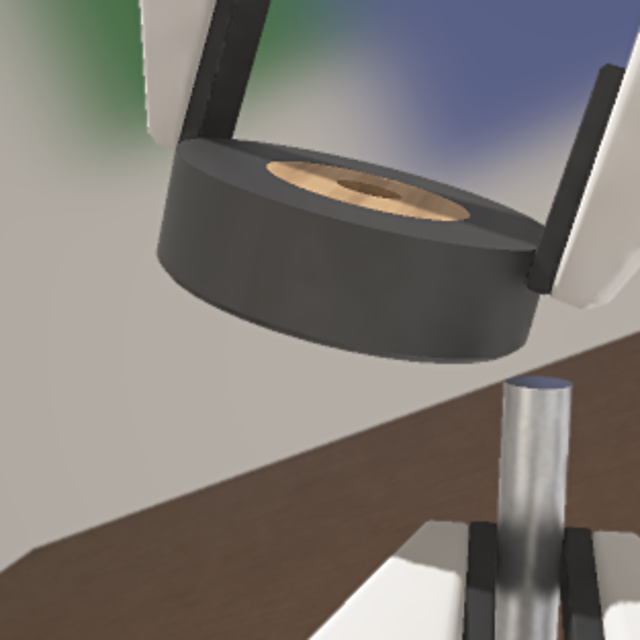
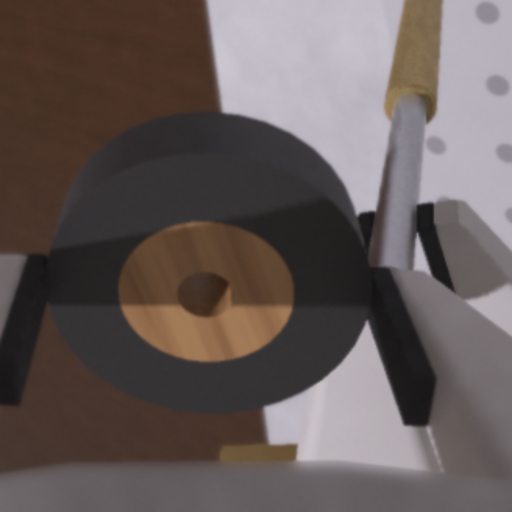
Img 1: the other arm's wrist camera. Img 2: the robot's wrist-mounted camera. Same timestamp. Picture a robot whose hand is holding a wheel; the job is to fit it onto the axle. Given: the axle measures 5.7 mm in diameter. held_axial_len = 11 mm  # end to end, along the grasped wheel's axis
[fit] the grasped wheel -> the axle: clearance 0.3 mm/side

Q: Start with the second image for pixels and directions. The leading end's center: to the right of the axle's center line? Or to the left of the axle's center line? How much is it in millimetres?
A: left, 22.3 mm
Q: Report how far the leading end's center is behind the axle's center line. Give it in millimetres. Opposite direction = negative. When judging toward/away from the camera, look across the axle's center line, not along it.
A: -1.7
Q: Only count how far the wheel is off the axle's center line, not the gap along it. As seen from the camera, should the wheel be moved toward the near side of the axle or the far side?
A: far
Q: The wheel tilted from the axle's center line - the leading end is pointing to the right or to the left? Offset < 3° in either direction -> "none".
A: left
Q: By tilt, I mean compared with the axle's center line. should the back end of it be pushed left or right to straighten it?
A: left
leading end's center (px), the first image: (343, 295)
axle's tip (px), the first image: (538, 382)
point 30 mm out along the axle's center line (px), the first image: (558, 16)
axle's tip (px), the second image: (387, 285)
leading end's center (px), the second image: (206, 241)
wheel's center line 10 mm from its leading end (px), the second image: (205, 291)
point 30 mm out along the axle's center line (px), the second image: (364, 469)
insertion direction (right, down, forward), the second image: [0.34, -0.42, 0.84]
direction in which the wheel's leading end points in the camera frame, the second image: [0.10, -0.47, 0.88]
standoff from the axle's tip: 5.2 mm
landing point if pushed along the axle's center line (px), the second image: (216, 219)
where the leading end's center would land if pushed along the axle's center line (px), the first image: (342, 348)
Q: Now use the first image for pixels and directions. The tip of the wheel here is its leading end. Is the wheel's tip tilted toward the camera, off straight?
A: No.
